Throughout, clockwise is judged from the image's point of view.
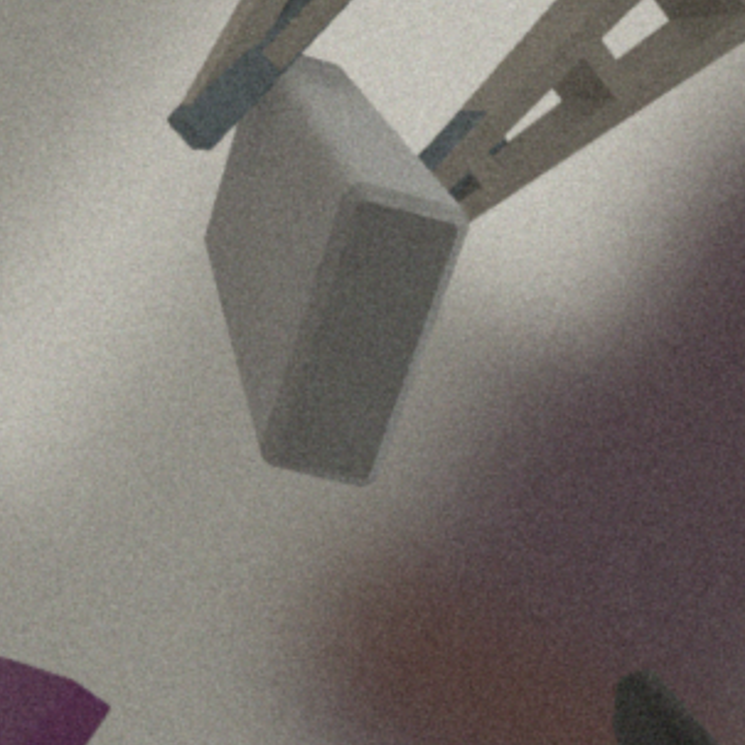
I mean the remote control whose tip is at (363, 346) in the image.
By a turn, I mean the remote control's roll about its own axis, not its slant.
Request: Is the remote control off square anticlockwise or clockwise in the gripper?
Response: Anticlockwise
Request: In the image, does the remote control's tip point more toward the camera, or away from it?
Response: Toward
